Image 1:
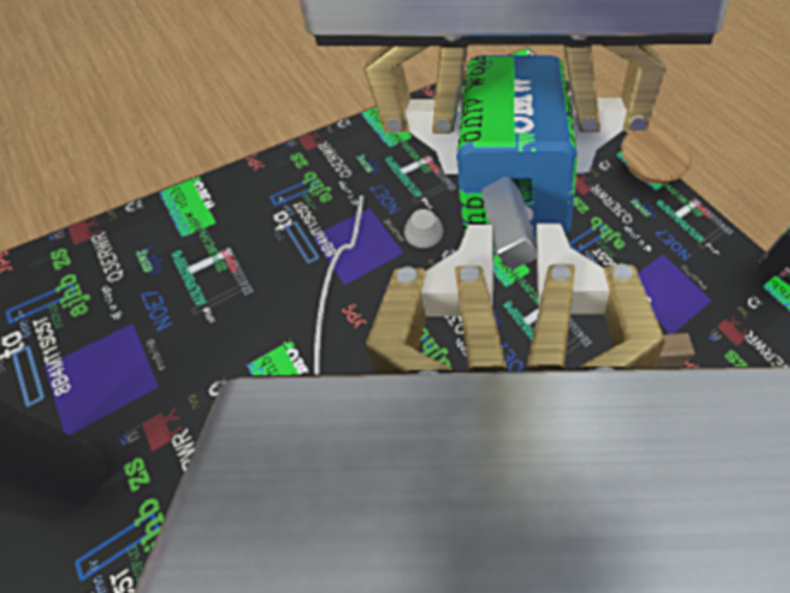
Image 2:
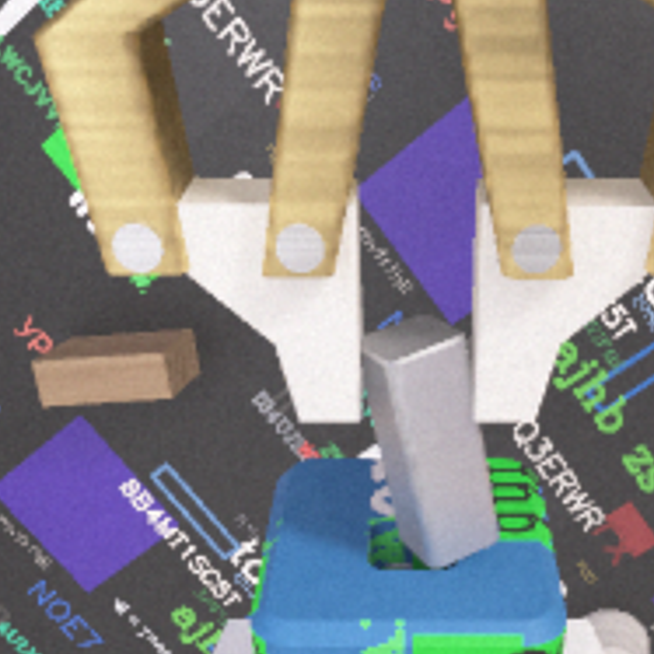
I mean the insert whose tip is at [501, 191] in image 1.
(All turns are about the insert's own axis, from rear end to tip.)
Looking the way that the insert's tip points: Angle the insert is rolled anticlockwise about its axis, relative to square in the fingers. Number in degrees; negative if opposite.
27
